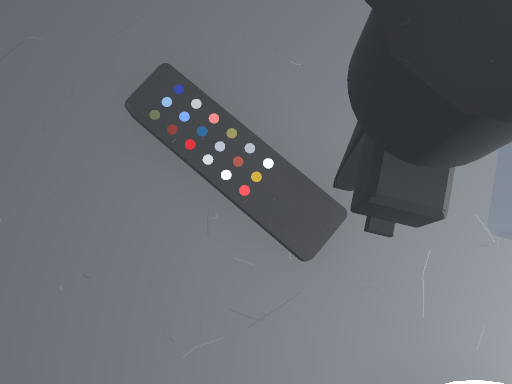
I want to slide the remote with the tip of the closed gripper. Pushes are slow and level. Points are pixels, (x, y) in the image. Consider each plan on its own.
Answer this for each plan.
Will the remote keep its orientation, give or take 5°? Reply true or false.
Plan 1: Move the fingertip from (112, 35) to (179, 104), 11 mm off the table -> true
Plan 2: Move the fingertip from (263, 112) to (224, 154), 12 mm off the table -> false
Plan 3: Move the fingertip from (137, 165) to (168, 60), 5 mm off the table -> false
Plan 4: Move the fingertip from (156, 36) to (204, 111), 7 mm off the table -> false
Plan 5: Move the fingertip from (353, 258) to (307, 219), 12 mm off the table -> true
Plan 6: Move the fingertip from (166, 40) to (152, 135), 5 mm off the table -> false
